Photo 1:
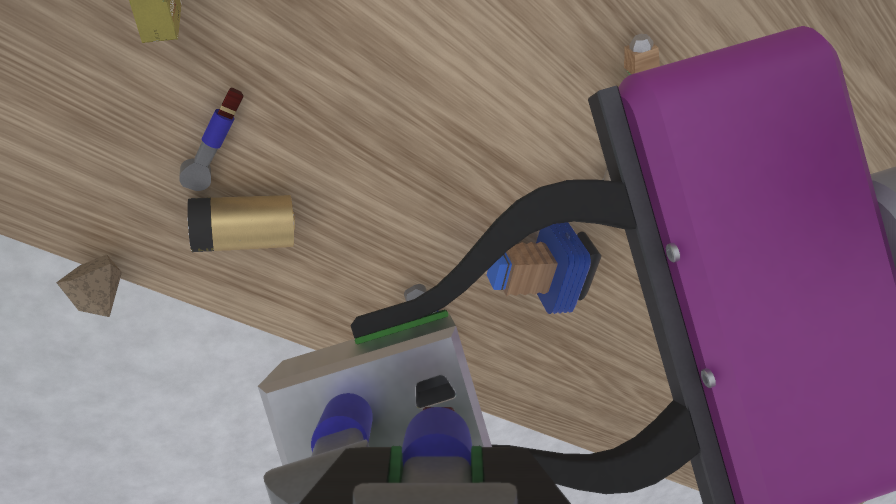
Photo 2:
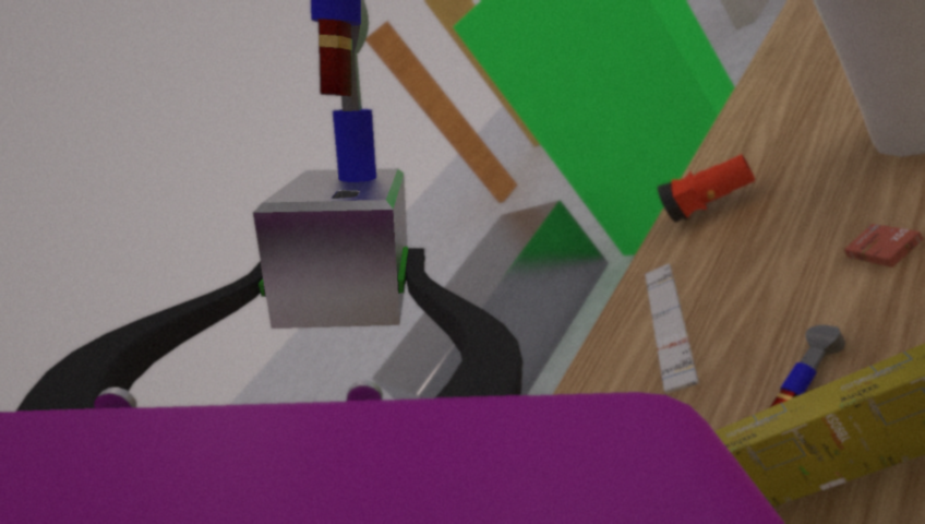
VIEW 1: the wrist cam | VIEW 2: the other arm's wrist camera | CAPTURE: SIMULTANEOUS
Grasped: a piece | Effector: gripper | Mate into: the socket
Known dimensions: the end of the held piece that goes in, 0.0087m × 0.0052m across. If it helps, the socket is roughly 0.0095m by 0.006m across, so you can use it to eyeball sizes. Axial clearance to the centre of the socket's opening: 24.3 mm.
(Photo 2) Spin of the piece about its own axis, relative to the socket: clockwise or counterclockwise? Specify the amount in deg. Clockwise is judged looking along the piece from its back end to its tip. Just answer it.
Clockwise, 17°

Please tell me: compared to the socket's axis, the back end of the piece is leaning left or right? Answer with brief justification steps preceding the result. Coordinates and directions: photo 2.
Tip at (337, 95)
20 mm back along its center line: (336, 4)
If it were straight, that would be at (329, 3)
The difference has a component of 6.8 px right
At about 4.45 px/mm, that's 6.8 / 4.45 = 1.5 mm
Its back end leans asin(1.5 / 20) = 4° that way, so its tip points left
Final answer: Right
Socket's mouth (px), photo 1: (433, 391)
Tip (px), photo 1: (438, 419)
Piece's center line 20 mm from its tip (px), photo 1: (437, 445)
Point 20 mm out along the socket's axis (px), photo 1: (437, 413)
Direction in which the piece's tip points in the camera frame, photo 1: [-0.01, 0.03, 1.00]
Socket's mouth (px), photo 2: (346, 194)
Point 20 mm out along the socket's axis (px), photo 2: (339, 114)
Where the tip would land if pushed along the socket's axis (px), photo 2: (346, 193)
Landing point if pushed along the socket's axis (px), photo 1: (433, 391)

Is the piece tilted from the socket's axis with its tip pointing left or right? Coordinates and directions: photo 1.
Right
